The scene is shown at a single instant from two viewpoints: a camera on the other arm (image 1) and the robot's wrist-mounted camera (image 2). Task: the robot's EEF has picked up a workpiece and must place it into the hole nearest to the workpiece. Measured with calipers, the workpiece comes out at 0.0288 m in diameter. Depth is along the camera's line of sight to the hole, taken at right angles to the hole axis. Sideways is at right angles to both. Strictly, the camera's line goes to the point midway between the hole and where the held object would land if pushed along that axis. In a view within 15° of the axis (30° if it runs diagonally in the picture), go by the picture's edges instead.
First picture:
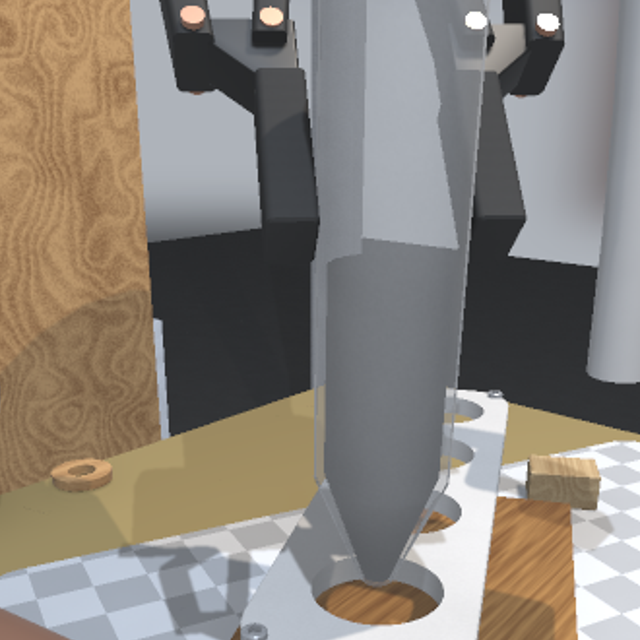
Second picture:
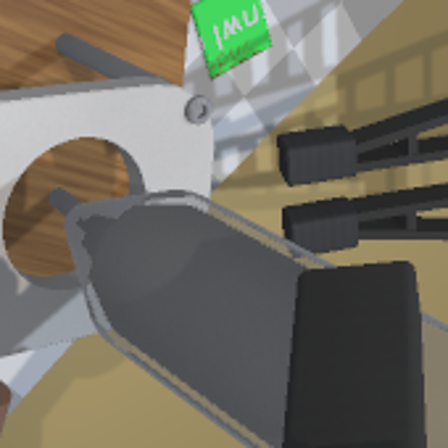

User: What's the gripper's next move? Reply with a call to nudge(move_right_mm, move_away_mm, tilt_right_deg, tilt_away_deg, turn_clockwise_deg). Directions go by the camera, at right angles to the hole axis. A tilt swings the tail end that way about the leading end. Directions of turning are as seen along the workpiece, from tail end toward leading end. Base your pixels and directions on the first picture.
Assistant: nudge(0.2, -0.3, -1, 3, 0)
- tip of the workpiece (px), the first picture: (376, 577)
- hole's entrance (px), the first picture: (377, 587)
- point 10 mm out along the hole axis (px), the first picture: (378, 548)
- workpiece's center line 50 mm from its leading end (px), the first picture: (386, 367)
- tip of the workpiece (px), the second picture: (81, 221)
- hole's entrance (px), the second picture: (76, 215)
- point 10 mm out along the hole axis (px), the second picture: (102, 235)
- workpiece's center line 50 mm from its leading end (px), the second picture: (253, 331)
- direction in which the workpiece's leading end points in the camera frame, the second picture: [-0.71, -0.41, 0.57]
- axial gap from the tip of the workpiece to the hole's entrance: 2 mm
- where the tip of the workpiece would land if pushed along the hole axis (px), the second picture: (75, 217)
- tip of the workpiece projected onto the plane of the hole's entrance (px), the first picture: (376, 586)
